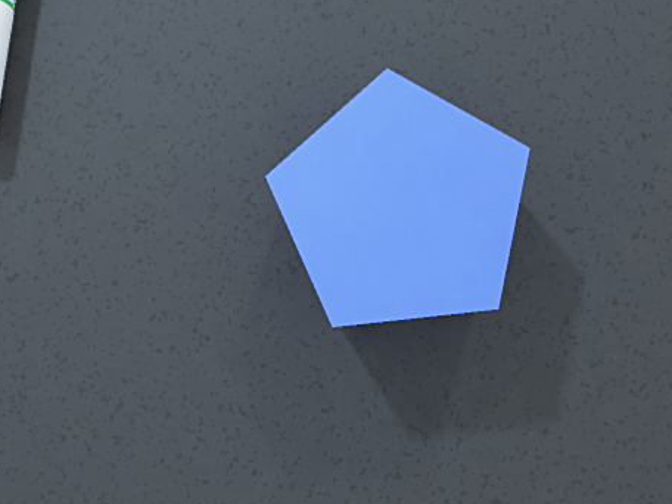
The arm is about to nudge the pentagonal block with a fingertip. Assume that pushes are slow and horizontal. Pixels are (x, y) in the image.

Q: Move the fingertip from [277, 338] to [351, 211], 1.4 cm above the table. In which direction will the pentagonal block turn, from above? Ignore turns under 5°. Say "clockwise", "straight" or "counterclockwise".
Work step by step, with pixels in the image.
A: In the image, it goes mostly up.
The center of mass is at [399, 215].
The push's line passes left of the center of mass.
Pushing up, left of the center of mass, turns it clockwise.
Answer: clockwise
